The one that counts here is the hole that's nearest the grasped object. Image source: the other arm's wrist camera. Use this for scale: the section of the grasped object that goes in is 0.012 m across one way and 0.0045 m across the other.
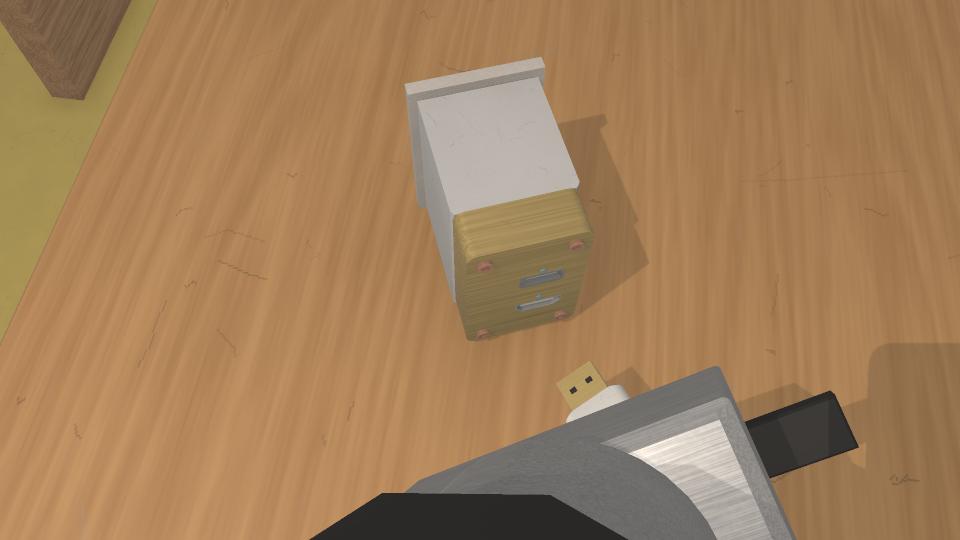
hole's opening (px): (542, 278)
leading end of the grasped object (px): (575, 374)
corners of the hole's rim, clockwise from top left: (523, 279), (561, 270), (560, 277), (522, 286)
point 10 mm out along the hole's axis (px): (551, 307)
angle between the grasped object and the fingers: 52.1 degrees
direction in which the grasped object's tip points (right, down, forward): [-0.35, -0.60, 0.72]
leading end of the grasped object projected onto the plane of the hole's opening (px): (542, 278)
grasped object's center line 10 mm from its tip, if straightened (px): (586, 406)
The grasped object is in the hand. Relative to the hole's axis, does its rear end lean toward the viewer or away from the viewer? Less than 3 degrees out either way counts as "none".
toward
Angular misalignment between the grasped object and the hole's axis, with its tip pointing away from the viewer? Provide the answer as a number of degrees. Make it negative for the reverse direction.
+18.8
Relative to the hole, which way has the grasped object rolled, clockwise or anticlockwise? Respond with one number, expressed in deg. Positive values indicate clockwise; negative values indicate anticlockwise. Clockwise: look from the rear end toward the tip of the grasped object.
-23.7
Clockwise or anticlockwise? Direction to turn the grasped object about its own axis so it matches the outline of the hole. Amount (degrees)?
clockwise, 23.7 degrees
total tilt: 21.5 degrees
